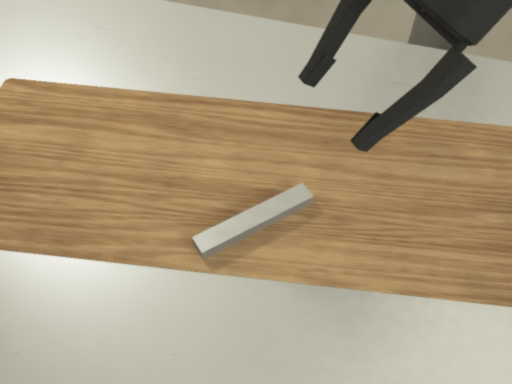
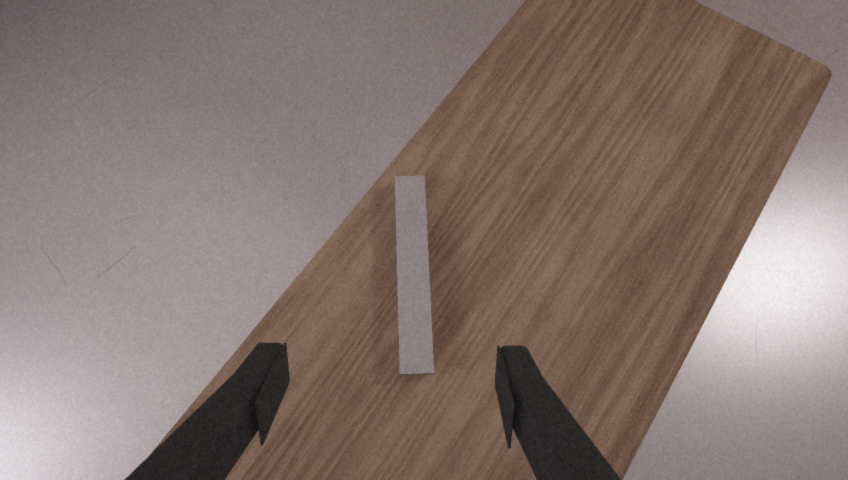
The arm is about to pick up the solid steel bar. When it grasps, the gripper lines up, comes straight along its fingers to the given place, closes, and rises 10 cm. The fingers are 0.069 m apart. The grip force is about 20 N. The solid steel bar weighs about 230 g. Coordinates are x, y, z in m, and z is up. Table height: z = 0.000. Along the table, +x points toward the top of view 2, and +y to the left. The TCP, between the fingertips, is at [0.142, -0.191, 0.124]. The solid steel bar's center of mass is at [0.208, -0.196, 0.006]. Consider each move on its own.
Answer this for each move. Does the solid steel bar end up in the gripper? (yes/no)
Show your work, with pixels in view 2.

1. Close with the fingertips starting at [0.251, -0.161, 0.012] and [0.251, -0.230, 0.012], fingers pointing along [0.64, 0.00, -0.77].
Open fingertips: [357, 201] and [468, 201]
Their height above the table: 0.012 m
Way in: clear.
The fingers overlap it by 0.008 m from their tips.
Width at the pads: 0.018 m
Once gripped, the pads press on it head-on.
Weight: about 230 g
Center of mass: [413, 270]
The pads can hold that.
Answer: yes

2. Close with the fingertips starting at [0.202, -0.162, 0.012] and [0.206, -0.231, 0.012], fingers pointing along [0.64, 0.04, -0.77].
Open fingertips: [355, 278] and [471, 272]
Their height above the table: 0.012 m
Way in: clear.
The fingers overlap it by 0.008 m from their tips.
Width at the pads: 0.018 m
Once gripped, the pads press on it head-on.
Weight: about 230 g
Center of mass: [413, 270]
The pads can hold that.
Answer: yes

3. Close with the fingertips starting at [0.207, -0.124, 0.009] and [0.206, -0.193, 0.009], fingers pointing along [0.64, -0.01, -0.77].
Open fingertips: [292, 271] and [407, 272]
Their height above the table: 0.009 m
Way in: a finger hits the solid steel bar at [412, 292].
Answer: no
